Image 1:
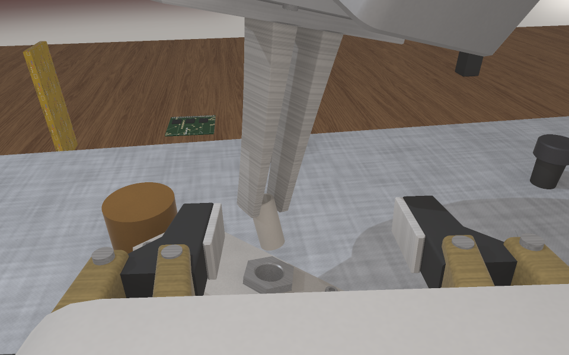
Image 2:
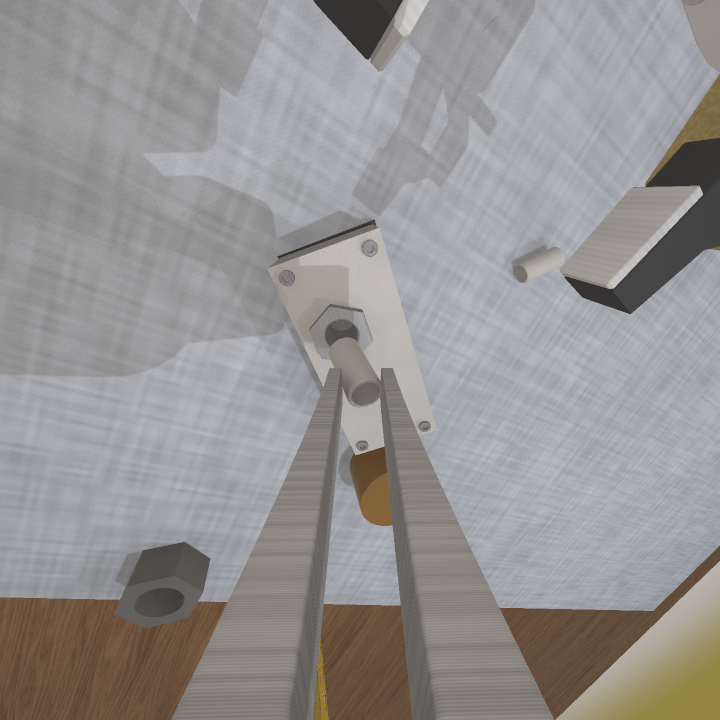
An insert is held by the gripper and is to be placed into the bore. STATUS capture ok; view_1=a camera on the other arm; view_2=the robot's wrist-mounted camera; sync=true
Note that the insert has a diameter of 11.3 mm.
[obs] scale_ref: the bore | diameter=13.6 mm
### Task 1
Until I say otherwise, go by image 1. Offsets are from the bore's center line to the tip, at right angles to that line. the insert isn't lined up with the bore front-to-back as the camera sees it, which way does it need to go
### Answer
back, away from the camera

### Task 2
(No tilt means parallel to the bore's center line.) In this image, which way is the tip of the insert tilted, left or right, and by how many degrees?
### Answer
Right, 18 degrees

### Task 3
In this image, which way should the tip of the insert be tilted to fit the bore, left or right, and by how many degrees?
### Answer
Left, 18 degrees

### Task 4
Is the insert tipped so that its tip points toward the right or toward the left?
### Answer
Its tip points toward the right.
